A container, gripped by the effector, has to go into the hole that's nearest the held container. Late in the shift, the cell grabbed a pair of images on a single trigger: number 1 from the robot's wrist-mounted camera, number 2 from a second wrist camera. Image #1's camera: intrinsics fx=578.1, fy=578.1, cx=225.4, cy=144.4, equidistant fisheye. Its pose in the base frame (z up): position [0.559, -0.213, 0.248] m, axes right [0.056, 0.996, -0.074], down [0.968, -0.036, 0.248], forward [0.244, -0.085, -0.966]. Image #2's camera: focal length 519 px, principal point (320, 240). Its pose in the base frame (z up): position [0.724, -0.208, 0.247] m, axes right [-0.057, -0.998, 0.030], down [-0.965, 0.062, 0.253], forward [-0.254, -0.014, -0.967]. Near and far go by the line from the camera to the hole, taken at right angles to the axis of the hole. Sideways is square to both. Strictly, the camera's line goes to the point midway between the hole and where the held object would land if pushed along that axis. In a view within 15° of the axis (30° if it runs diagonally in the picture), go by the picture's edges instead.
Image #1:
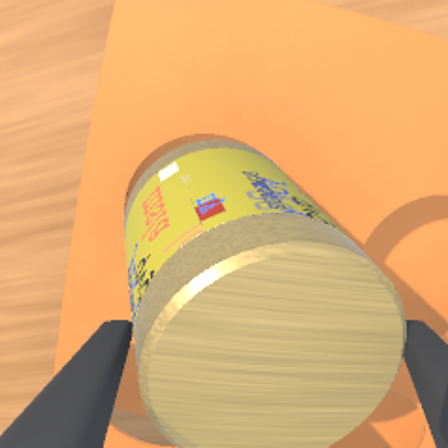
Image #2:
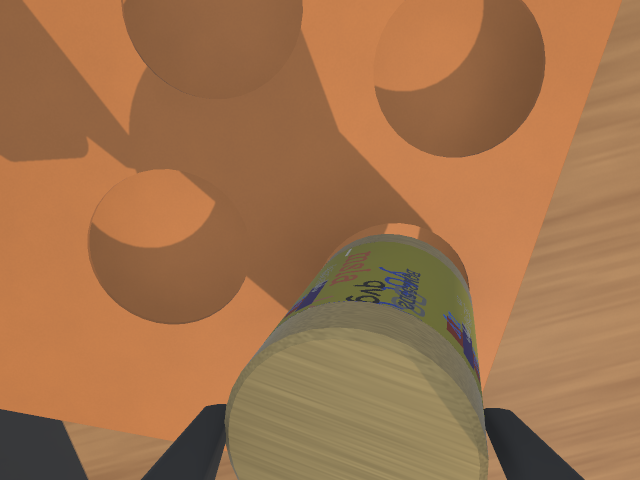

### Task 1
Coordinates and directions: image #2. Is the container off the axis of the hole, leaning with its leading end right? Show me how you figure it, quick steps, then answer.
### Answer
Leading end at (390, 309)
50 mm back along its center line: (373, 367)
If it were straight, that would be at (415, 369)
The difference has a component of 37.9 px left
At about 3.11 px/mm, that's 37.9 / 3.11 = 12.2 mm
Its tail end leans asin(12.2 / 50) = 14° that way, so its leading end points right
=> Yes

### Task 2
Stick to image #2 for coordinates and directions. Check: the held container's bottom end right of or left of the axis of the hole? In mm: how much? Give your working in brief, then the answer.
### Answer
Leading end at (390, 309), hole at (392, 298)
Gap along the axis ≈ 9.2 mm
Pushed straight in, it lands at (387, 301)
Its miss has a component of 6.0 px left
Scale that way ≈ 2.33 px/mm
Offset = 6.0 / 2.33 = 2.6 mm
=> 2.6 mm left

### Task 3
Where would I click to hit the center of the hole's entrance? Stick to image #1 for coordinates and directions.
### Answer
(207, 216)

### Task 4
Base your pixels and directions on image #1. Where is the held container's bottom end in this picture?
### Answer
(210, 222)

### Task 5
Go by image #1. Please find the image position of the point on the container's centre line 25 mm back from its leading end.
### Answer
(223, 250)

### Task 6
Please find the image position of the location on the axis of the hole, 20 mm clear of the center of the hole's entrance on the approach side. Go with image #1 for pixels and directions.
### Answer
(201, 236)

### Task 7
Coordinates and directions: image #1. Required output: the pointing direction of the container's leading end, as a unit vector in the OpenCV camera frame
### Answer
[-0.20, -0.24, 0.95]

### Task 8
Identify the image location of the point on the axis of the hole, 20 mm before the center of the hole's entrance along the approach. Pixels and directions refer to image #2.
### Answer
(400, 317)

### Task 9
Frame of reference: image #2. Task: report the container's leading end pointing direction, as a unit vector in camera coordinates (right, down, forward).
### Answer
[0.24, -0.25, 0.94]

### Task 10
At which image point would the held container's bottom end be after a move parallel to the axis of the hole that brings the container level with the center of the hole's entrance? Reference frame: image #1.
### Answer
(213, 214)

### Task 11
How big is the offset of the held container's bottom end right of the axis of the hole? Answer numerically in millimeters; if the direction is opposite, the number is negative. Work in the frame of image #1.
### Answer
1.9

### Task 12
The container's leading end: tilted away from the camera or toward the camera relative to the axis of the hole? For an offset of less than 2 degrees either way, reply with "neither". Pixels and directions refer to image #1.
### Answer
Away

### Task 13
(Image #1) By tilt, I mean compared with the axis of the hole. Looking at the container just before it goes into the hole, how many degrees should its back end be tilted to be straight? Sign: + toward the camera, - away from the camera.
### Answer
-4°

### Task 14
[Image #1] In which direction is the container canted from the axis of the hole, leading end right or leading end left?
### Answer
Left
